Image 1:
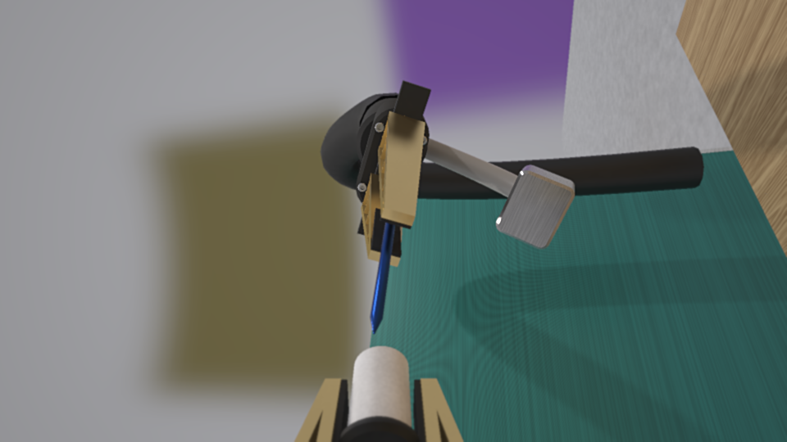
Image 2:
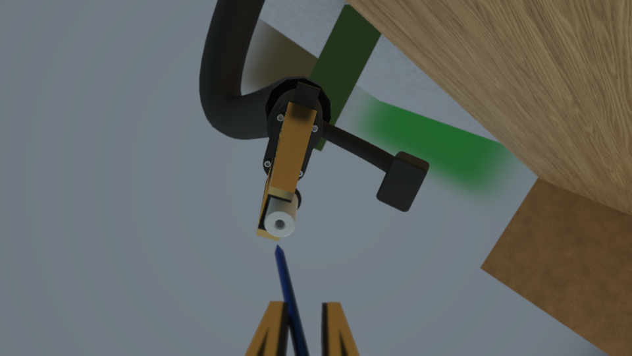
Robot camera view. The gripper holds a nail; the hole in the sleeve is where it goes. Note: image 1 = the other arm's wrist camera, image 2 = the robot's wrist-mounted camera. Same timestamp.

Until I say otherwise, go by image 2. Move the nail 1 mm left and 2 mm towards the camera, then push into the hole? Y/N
No. Tilt the nail's rear end 12.9° left and 3.7° away from the camera, pivoting on its tip. Then make that move, and push it straight in.
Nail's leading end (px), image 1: (374, 333)
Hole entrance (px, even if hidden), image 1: (381, 366)
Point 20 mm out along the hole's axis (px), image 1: (382, 316)
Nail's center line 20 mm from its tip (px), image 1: (381, 281)
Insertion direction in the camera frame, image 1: [0.00, 0.40, -0.92]
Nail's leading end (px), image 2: (277, 245)
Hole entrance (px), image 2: (279, 224)
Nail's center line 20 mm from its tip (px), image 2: (285, 278)
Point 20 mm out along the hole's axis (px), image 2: (273, 253)
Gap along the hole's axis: 11 mm
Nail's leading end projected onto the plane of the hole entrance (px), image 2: (280, 229)
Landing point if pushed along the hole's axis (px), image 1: (372, 363)
